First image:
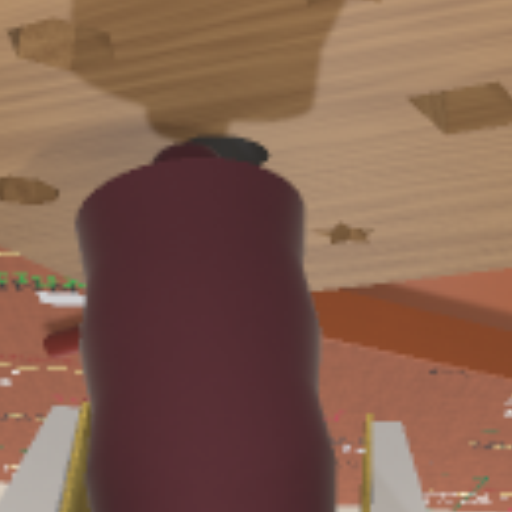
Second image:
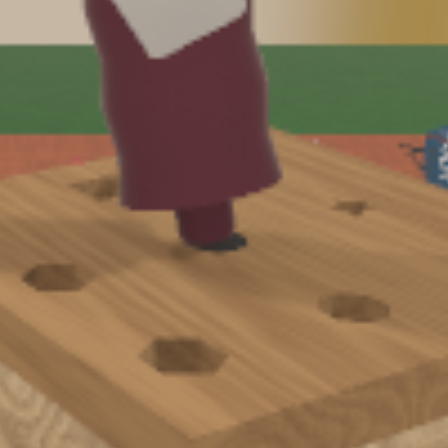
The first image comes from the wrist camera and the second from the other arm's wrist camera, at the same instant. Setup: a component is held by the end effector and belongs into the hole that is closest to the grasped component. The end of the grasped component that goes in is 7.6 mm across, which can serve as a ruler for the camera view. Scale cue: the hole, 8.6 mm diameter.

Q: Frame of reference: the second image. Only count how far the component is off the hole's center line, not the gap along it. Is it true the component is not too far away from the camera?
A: Yes
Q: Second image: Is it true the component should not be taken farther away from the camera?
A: No
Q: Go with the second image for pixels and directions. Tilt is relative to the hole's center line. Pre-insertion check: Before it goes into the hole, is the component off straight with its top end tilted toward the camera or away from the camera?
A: Its top end is tilted 7° away from the camera.
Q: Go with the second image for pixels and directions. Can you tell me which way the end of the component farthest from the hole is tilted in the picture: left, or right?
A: Left
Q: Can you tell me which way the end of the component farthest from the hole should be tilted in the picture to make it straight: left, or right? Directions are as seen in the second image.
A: Right
